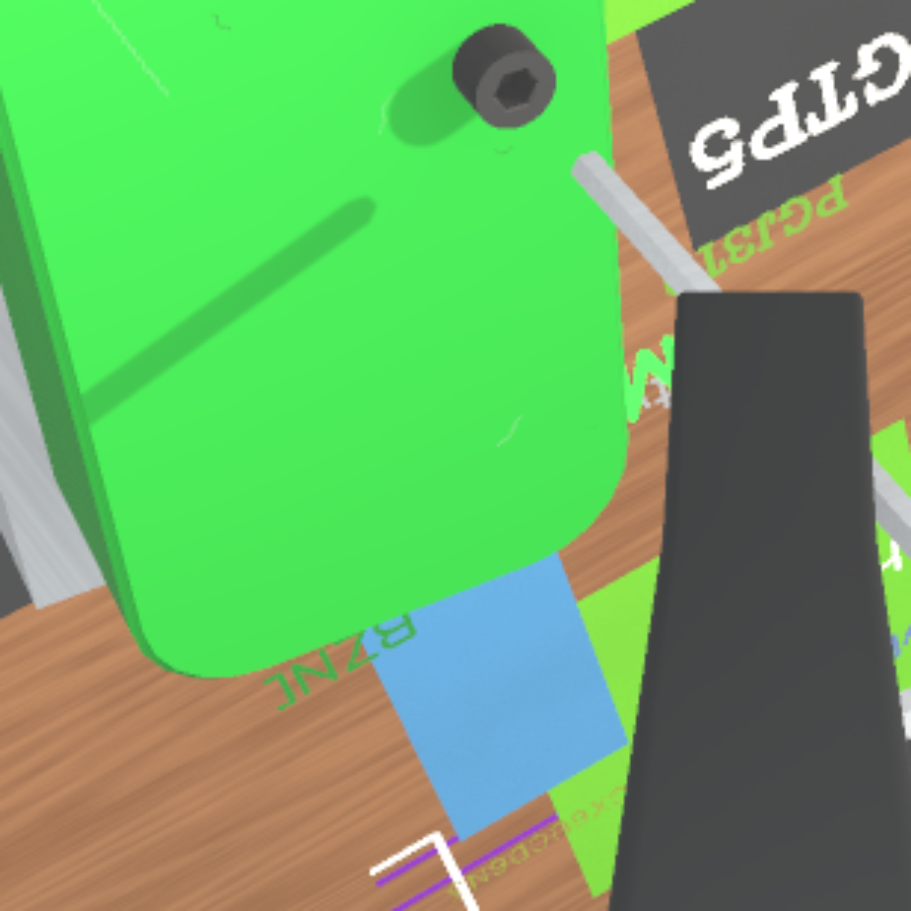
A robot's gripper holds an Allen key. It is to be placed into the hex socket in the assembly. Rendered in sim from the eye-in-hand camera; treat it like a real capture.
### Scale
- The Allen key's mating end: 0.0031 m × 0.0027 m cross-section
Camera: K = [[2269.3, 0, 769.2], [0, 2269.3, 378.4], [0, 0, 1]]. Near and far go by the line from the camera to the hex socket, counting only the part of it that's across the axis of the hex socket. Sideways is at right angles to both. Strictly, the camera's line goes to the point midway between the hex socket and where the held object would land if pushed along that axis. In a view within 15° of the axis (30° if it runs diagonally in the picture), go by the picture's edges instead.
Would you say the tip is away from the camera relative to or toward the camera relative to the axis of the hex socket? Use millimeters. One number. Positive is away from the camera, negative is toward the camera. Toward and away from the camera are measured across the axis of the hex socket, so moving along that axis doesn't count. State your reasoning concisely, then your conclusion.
Tip at (586, 166), hex socket at (516, 90)
Gap along the axis ≈ 7.5 mm
Pushed straight in, it lands at (546, 121)
Its miss has a component of 42.8 px away from the camera
Scale that way ≈ 9.42 px/mm
Offset = 42.8 / 9.42 = 4.5 mm
=> +4.5
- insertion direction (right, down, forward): [-0.50, -0.56, 0.66]
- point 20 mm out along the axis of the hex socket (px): (628, 216)
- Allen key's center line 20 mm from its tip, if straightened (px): (705, 299)
